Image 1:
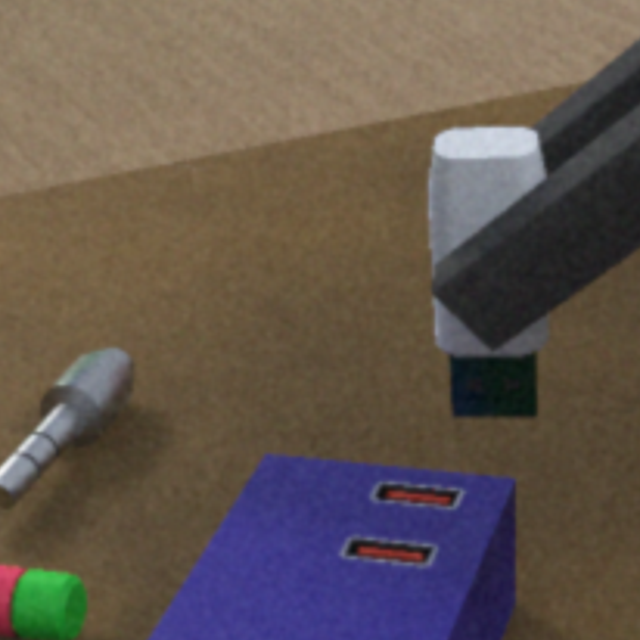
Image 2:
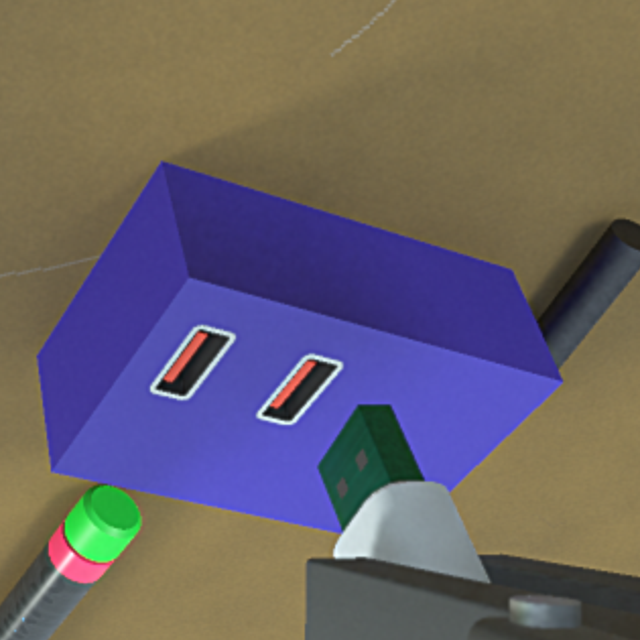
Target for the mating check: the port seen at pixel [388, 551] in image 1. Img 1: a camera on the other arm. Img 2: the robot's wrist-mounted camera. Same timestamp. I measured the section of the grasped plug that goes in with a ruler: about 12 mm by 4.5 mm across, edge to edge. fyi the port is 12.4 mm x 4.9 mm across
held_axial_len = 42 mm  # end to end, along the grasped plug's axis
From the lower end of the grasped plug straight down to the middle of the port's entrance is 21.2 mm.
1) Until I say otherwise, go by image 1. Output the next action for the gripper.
Tilt the grasped plug's back end 6° to the far side, pivoting on its tip. Twist it 10° clockwise, as seen from its back end. Shift the grasped plug 15.7 mm left and 3.4 mm to the near side. Then guide it straight in.
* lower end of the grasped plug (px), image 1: (495, 409)
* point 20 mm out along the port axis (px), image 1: (384, 431)
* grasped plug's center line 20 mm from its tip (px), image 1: (490, 288)
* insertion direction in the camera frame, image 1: [0.07, 0.86, 0.51]
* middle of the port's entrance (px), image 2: (299, 390)
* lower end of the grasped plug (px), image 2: (352, 435)
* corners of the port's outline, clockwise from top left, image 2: (308, 357), (339, 365), (290, 422), (260, 415)
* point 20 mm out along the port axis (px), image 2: (333, 508)
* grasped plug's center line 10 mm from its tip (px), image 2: (382, 504)
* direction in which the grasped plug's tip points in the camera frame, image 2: [-0.19, -0.76, 0.62]
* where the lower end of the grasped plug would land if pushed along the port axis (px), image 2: (312, 307)
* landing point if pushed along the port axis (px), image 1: (495, 537)
